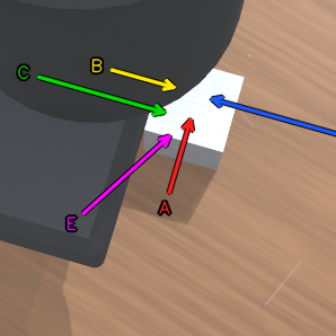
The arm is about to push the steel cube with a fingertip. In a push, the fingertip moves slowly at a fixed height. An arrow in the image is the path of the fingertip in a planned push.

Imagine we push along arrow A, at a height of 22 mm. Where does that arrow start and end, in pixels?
From (169, 192) to (190, 120)

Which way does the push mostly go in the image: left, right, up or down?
up

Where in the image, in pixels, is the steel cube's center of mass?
(192, 114)

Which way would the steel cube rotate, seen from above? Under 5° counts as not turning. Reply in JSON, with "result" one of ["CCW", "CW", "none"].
{"result": "none"}
